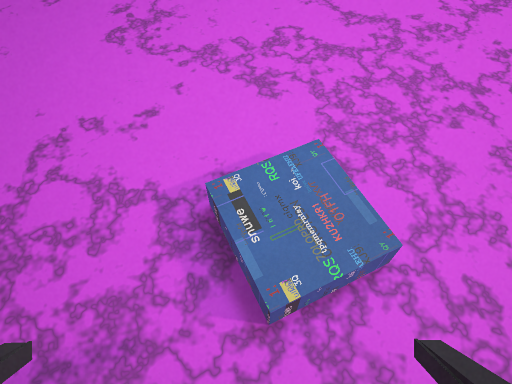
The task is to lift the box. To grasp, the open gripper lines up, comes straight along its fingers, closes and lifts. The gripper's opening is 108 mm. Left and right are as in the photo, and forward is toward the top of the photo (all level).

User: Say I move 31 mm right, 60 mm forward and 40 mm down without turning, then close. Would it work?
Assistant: No.

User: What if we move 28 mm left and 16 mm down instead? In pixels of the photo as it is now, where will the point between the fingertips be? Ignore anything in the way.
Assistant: [141, 358]

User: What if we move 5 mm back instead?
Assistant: [221, 368]
